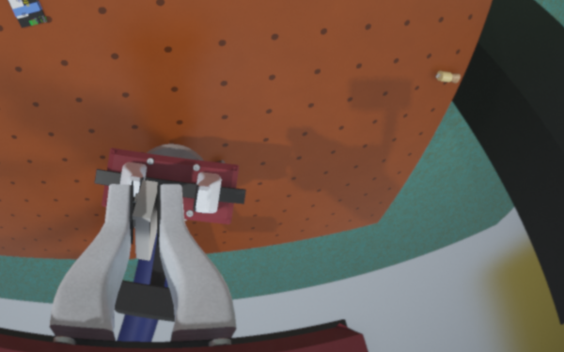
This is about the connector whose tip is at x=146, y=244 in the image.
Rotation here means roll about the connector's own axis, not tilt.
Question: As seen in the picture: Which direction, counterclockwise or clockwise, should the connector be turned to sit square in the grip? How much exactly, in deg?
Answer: counterclockwise, 11°
